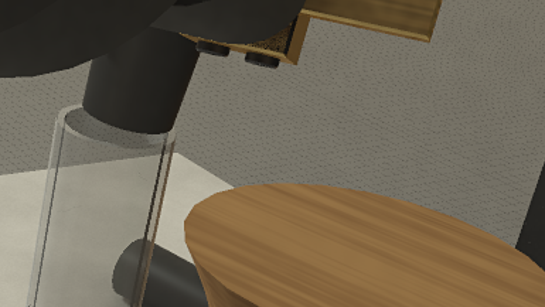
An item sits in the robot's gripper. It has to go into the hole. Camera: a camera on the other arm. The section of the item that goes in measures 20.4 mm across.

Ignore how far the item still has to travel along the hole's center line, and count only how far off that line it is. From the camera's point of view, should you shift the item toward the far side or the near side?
The far side
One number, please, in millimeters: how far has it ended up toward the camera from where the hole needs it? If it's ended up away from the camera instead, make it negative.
+2.9 mm
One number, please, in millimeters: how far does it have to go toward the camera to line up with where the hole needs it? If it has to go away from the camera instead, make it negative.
-2.9 mm
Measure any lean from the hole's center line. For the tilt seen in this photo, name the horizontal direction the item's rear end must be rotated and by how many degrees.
Left, 5°
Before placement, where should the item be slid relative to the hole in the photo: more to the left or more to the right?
It should be slid more to the left.
